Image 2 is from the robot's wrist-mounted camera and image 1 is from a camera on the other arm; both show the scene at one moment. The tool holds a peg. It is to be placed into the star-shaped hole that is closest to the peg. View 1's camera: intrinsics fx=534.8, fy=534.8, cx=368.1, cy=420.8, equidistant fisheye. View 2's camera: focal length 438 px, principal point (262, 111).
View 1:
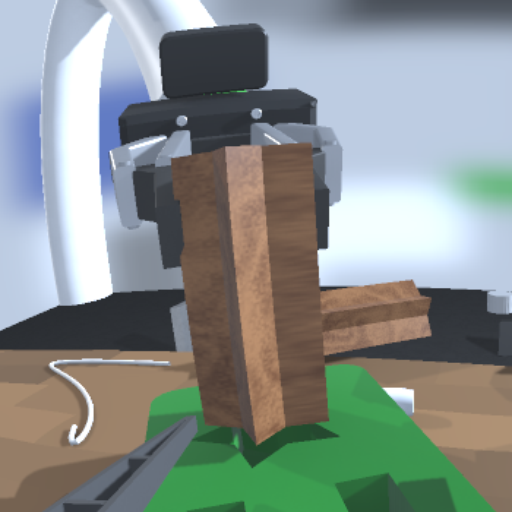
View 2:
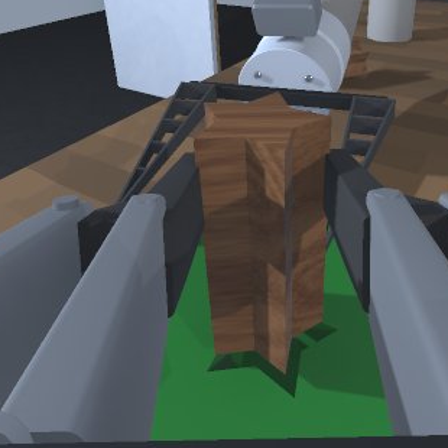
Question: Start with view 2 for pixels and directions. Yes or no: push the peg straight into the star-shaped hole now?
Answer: Yes. It's lined up and straight, so push it straight in.
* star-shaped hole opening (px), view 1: (267, 427)
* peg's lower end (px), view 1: (269, 414)
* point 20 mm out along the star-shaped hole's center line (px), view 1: (260, 369)
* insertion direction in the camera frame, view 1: [0.03, 0.90, 0.44]
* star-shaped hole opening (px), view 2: (267, 331)
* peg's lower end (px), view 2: (264, 322)
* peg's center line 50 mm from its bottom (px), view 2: (261, 209)
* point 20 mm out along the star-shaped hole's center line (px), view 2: (266, 290)
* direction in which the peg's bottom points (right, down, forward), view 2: [0.02, 0.91, 0.42]
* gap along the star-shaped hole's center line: 4.4 mm
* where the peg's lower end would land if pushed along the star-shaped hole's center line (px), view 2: (264, 331)
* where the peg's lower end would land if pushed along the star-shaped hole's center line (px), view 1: (270, 426)
